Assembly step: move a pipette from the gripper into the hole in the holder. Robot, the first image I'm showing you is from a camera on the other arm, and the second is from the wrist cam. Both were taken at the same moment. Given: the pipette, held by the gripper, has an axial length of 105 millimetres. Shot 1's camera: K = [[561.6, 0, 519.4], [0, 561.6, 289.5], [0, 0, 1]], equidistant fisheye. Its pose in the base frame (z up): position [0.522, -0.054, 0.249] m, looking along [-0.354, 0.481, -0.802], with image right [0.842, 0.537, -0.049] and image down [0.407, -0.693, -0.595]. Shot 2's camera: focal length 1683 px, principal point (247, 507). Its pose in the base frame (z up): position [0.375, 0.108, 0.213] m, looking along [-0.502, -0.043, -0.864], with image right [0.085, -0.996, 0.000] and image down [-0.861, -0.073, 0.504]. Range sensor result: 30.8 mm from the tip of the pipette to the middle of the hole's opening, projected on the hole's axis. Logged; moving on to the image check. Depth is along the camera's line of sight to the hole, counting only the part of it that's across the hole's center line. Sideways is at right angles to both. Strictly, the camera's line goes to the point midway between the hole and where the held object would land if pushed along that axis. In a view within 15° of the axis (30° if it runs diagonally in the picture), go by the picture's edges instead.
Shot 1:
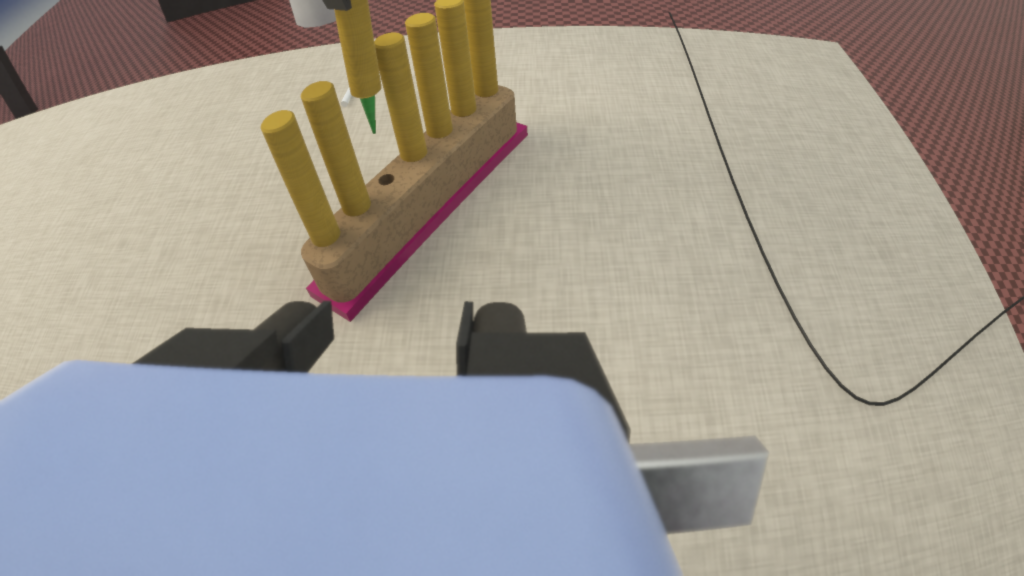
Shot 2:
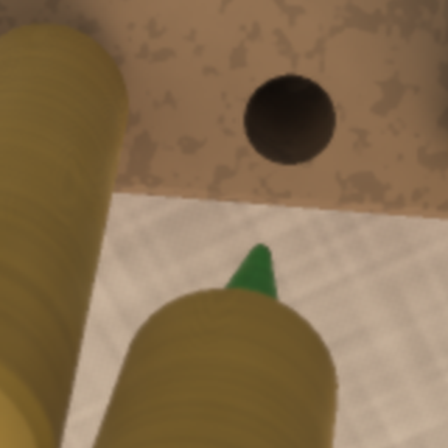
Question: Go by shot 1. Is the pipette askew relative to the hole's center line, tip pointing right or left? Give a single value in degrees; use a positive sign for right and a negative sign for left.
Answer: -4
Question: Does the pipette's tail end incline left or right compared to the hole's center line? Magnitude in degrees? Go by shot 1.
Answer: Right, 4°
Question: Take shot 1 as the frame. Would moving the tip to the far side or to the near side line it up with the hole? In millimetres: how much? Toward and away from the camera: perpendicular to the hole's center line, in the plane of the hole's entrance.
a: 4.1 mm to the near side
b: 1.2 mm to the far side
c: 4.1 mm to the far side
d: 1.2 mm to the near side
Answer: a
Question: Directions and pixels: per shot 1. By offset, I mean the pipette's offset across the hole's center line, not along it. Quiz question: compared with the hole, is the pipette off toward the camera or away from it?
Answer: Away from it
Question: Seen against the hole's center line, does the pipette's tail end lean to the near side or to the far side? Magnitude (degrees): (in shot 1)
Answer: Far side, 4°
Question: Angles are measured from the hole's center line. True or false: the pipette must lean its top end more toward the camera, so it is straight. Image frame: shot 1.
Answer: True
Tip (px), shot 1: (374, 133)
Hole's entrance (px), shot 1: (386, 179)
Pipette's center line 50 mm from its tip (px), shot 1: (358, 50)
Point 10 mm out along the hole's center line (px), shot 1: (382, 166)
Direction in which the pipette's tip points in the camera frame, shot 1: [0.01, 0.66, 0.75]
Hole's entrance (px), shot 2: (289, 120)
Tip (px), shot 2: (260, 253)
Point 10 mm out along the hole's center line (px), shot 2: (291, 151)
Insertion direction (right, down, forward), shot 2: [0.00, -0.50, 0.86]
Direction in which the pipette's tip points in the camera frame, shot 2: [0.09, -0.51, 0.86]
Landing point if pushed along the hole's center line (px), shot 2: (258, 144)
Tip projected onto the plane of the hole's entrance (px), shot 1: (386, 174)
